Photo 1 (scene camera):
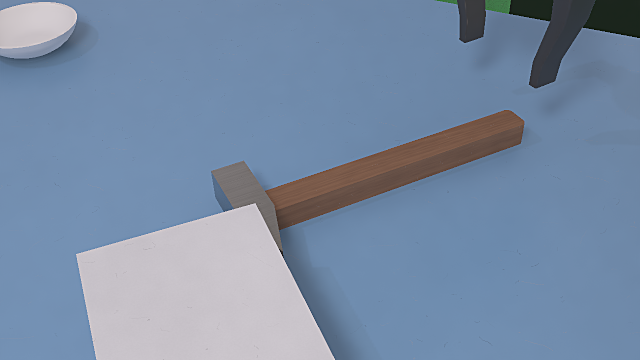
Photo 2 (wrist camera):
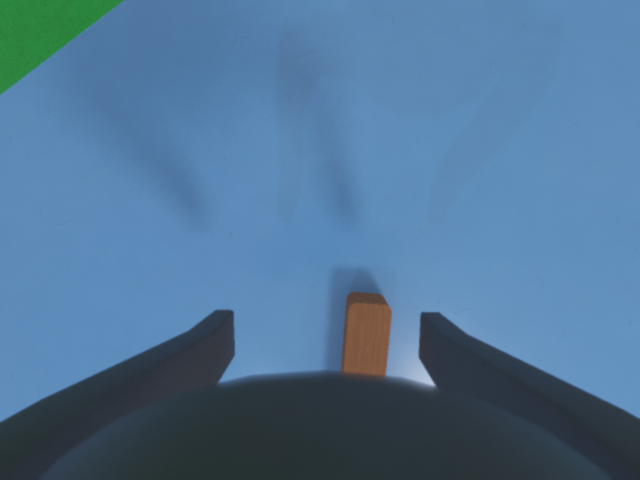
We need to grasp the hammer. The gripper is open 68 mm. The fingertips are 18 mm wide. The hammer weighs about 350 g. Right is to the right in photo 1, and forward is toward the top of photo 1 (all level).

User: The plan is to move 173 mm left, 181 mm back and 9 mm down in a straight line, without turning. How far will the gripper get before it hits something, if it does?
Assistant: About 230 mm
